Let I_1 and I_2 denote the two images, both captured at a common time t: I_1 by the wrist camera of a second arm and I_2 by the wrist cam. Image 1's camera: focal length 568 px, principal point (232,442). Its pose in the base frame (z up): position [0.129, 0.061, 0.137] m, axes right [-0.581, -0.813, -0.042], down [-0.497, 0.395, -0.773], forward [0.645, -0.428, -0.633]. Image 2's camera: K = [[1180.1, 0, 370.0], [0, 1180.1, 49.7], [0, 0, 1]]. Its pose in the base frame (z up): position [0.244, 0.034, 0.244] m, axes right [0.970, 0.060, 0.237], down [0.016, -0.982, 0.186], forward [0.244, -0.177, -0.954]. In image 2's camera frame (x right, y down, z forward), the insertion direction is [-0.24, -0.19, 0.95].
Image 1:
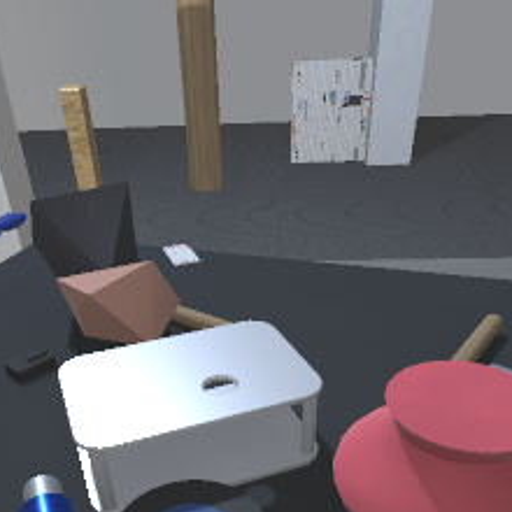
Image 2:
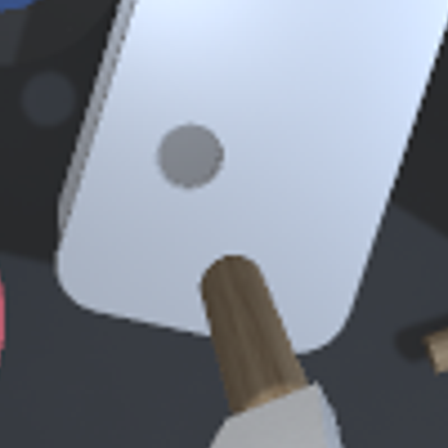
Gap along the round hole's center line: 64 mm
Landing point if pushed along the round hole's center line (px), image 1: (220,384)
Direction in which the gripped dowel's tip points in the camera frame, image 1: [0.04, 0.77, 0.63]
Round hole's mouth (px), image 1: (220,384)
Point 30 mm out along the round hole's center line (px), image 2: (206,207)
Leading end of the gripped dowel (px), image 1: (207,186)
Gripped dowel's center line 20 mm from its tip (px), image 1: (201,100)
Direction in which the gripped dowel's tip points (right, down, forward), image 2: [-0.24, -0.19, 0.95]
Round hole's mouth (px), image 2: (189,157)
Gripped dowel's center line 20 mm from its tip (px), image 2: (253,349)
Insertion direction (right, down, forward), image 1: [0.04, 0.77, 0.63]
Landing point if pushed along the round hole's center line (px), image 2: (189,157)
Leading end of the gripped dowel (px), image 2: (232,285)
